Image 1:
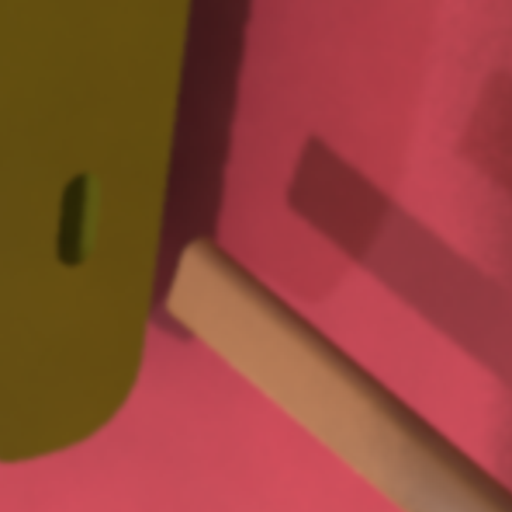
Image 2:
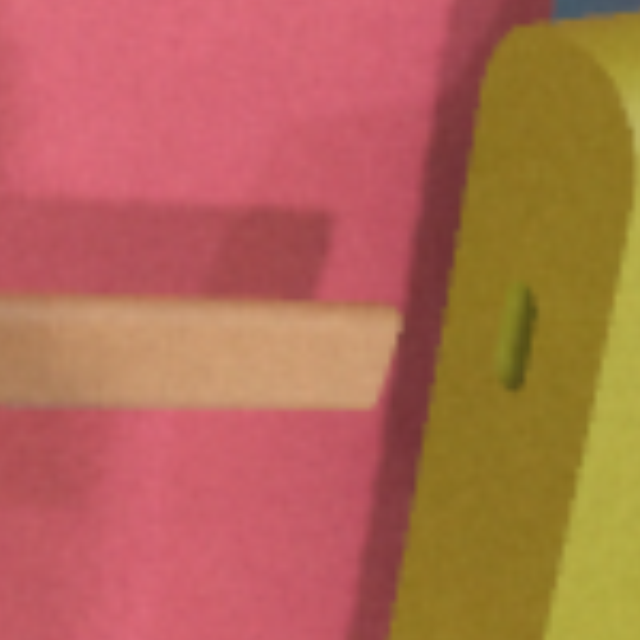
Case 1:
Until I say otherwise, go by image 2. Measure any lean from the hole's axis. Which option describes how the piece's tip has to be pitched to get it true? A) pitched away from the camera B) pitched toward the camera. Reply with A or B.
B
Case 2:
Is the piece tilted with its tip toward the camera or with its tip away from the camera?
It's tilted 7° with its tip away from the camera.
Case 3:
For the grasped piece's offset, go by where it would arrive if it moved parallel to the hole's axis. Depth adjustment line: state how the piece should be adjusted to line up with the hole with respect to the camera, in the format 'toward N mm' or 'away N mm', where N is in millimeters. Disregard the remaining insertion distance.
toward 0.9 mm
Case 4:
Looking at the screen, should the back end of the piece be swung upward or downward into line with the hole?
downward
